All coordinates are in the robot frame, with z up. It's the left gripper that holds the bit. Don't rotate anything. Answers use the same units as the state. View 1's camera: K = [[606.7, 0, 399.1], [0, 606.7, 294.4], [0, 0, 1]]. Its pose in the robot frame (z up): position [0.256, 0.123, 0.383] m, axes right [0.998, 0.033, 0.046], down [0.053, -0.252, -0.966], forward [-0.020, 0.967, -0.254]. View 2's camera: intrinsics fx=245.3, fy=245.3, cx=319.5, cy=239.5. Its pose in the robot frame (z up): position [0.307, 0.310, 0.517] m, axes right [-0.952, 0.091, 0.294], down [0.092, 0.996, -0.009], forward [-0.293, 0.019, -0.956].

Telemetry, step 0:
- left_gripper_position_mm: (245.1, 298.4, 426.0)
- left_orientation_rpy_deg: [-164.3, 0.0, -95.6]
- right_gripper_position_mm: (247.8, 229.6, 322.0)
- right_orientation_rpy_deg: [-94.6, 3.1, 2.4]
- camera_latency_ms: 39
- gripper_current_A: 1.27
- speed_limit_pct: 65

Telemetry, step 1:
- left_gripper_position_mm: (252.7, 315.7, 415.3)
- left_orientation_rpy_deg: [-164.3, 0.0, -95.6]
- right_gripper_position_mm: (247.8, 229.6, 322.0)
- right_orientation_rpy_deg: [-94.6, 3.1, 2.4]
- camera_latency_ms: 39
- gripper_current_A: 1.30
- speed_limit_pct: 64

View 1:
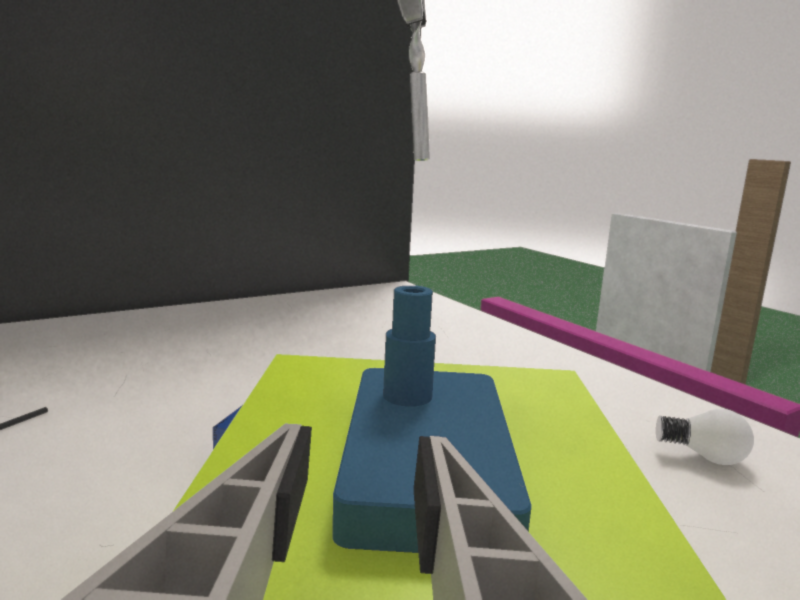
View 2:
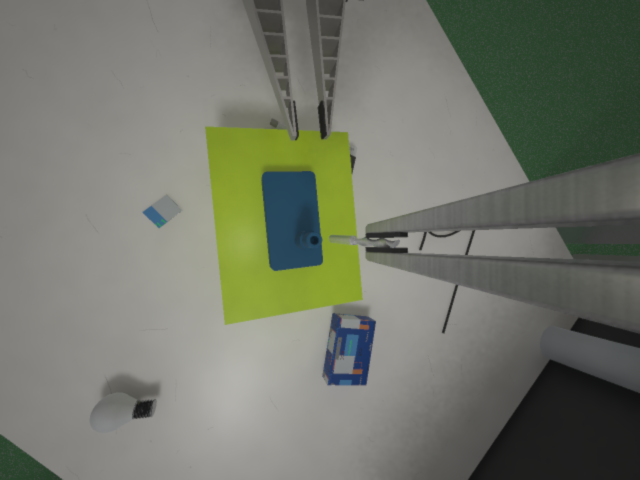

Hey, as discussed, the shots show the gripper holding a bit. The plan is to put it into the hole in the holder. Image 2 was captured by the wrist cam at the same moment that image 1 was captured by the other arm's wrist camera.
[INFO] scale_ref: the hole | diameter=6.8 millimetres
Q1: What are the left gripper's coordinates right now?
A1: (252.7, 315.7, 415.3)
